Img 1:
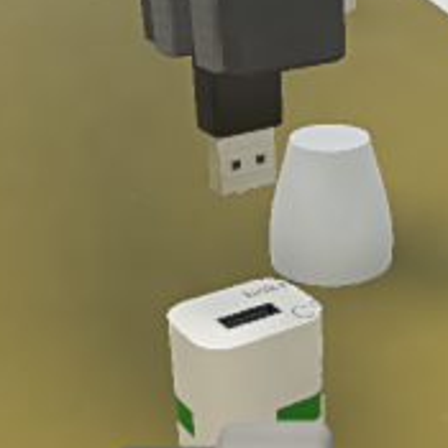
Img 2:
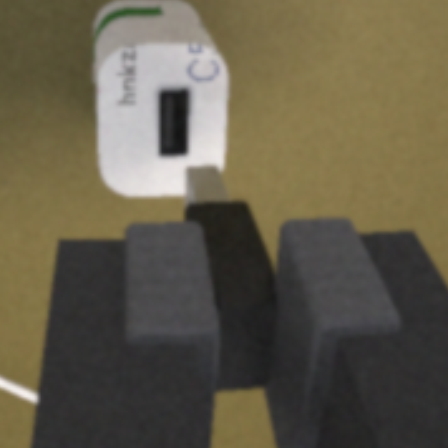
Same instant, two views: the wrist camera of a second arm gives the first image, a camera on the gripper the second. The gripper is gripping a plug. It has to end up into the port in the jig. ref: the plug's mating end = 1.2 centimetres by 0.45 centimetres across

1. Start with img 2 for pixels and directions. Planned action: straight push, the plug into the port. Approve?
Yes. It's lined up and straight, so guide it straight in.
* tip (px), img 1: [243, 186]
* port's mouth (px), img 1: [249, 315]
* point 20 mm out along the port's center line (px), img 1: [244, 226]
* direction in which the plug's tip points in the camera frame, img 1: [-0.01, 0.90, 0.44]
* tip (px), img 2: [200, 203]
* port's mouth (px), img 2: [174, 123]
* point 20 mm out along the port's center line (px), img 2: [189, 176]
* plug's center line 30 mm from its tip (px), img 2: [240, 340]
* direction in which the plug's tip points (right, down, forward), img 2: [-0.05, -0.38, 0.92]
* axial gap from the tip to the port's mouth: 28.4 mm
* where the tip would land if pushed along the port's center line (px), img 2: [175, 122]
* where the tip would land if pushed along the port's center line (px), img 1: [250, 316]
